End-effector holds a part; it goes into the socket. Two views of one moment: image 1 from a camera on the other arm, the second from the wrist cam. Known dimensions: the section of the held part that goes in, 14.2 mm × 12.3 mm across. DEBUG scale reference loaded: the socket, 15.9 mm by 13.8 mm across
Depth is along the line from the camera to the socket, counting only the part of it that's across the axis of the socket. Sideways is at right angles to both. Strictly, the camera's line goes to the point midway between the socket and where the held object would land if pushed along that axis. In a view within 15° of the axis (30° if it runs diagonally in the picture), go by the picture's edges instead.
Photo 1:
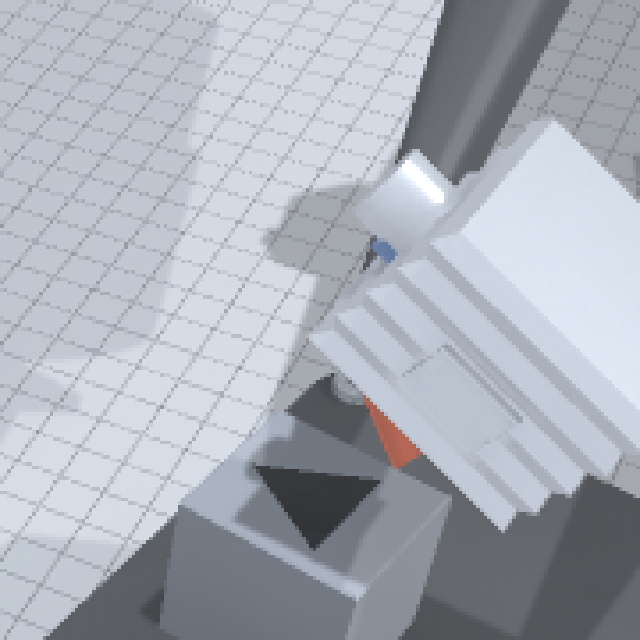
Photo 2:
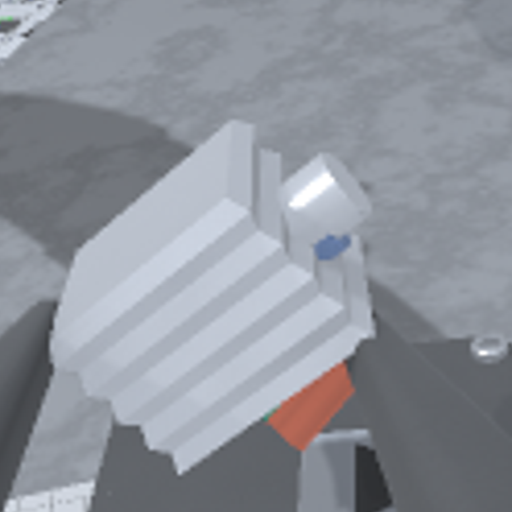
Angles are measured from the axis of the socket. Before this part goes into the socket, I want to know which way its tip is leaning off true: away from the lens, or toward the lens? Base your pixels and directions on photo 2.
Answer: Toward the lens
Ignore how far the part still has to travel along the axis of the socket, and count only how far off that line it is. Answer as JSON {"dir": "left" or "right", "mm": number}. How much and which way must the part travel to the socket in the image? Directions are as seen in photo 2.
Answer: {"dir": "right", "mm": 6.2}
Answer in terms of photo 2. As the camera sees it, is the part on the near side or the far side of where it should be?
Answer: the near side
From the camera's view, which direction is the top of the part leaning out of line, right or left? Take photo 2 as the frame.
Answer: Left
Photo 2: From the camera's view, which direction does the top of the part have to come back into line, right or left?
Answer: Right
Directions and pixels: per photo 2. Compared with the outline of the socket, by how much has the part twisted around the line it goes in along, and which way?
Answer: Anticlockwise, 5°.
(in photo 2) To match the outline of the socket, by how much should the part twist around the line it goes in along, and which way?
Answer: Clockwise, 5°.
